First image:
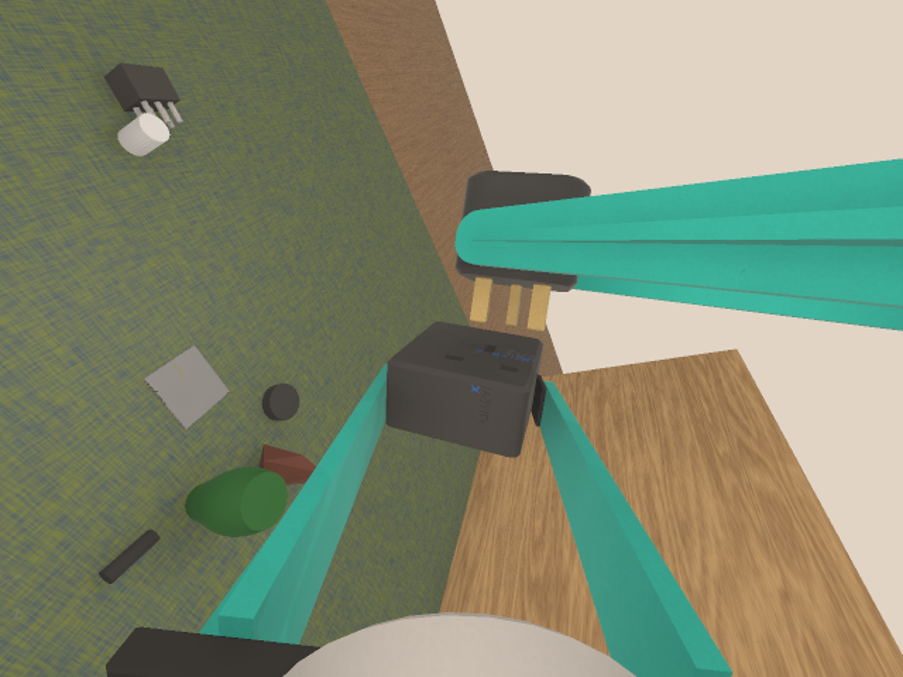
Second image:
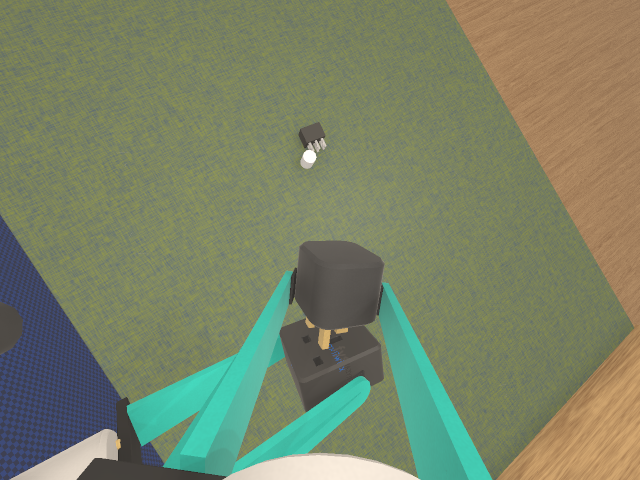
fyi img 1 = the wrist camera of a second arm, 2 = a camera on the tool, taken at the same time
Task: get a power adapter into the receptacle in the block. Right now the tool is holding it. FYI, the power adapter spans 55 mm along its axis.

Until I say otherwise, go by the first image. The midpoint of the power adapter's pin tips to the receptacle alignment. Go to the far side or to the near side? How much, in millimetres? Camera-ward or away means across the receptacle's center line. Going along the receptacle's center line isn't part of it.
near side, 1.3 mm
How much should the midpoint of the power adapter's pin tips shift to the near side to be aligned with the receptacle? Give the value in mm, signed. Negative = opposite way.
1.3
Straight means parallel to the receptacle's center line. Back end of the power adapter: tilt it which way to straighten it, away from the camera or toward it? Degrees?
Toward the camera, 16°
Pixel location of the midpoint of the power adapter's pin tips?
(509, 325)
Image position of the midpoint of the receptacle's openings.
(486, 354)
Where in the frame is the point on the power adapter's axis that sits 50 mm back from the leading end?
(527, 201)
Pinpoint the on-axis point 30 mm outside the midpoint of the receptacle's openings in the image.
(494, 283)
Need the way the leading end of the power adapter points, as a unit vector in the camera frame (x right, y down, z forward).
[-0.14, 0.99, 0.05]
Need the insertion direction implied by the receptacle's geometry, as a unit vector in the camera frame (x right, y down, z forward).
[-0.08, 0.94, 0.32]
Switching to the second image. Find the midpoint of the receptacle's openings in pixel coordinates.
(325, 343)
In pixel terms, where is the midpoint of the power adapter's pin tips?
(330, 333)
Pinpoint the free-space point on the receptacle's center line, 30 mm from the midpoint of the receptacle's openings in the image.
(318, 306)
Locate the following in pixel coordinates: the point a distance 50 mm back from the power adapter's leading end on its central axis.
(339, 258)
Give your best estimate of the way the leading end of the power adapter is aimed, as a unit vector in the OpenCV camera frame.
[-0.11, 0.97, 0.22]
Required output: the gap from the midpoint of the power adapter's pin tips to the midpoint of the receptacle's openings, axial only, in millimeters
13.1 mm
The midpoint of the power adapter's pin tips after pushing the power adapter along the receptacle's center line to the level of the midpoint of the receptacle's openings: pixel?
(332, 349)
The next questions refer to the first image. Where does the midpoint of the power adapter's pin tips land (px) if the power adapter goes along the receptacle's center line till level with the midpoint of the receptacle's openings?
(505, 355)
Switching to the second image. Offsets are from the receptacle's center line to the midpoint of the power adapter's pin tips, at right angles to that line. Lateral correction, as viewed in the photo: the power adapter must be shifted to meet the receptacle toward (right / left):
Left
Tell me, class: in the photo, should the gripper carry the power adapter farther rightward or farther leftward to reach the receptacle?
It should carry it farther leftward.
